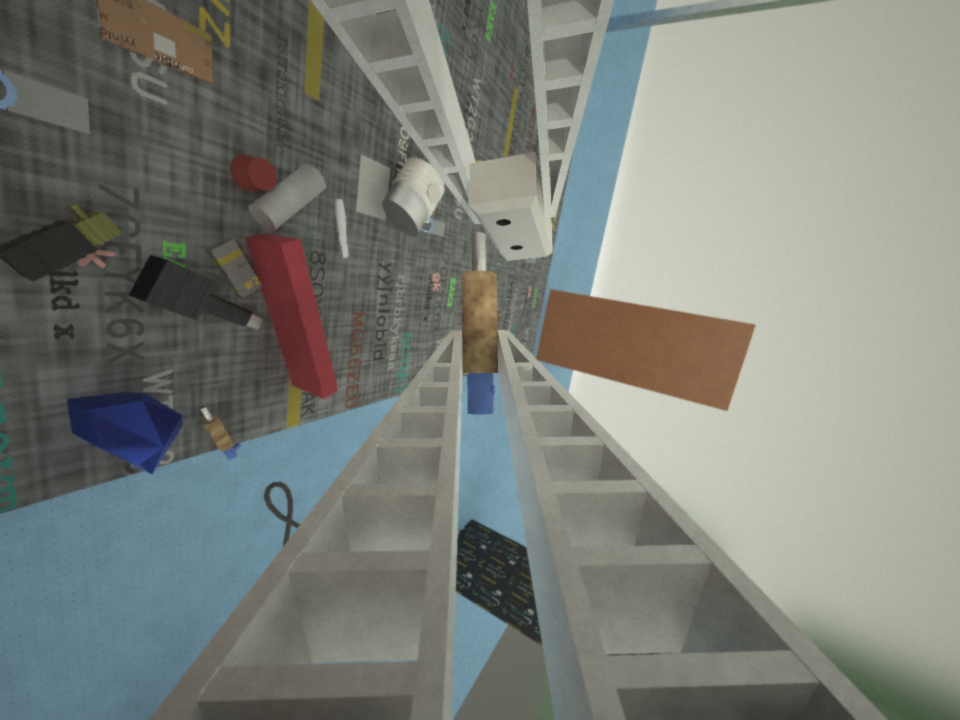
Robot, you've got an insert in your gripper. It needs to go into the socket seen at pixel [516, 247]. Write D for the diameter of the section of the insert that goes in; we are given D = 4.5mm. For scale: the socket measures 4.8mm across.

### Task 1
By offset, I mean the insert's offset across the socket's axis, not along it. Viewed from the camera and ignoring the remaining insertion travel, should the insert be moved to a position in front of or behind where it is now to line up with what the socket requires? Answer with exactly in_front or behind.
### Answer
behind
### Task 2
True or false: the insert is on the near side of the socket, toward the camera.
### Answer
True
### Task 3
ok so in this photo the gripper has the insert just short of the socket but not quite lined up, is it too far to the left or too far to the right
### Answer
too far to the left
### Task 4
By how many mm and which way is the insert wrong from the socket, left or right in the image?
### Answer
13.6 mm left
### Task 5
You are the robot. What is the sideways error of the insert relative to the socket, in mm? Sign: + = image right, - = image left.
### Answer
-13.6 mm
